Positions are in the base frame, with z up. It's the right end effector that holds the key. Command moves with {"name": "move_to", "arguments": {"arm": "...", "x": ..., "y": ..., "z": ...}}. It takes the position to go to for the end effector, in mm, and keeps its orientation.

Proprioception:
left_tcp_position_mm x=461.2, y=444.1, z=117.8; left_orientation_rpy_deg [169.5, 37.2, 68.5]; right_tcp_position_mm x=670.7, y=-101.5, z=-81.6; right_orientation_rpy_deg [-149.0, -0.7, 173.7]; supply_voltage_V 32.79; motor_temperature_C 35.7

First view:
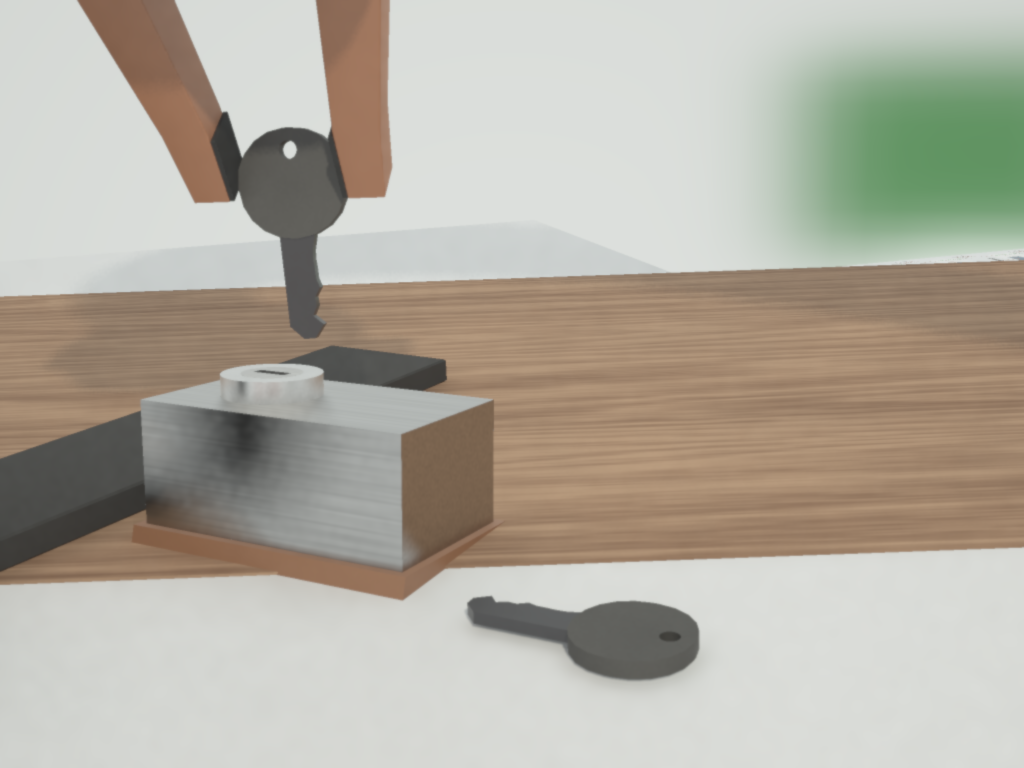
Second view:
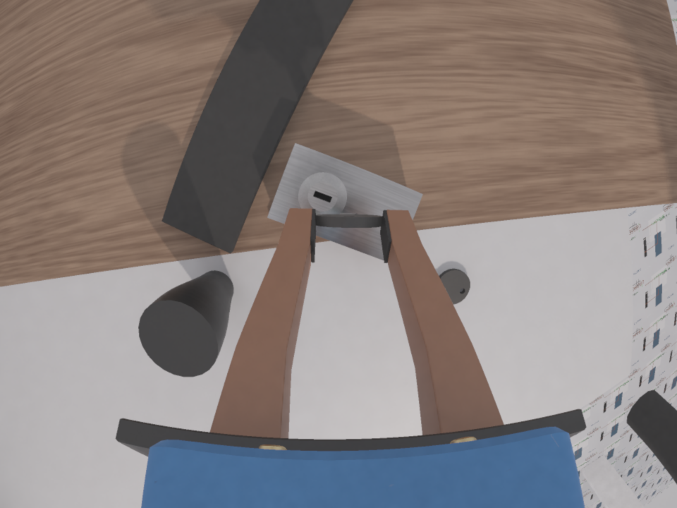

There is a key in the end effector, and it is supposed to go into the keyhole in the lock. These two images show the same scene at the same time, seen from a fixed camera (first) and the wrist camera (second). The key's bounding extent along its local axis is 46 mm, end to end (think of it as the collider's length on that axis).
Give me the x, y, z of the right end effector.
x=670.7, y=-101.5, z=-81.6

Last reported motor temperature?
35.7 C
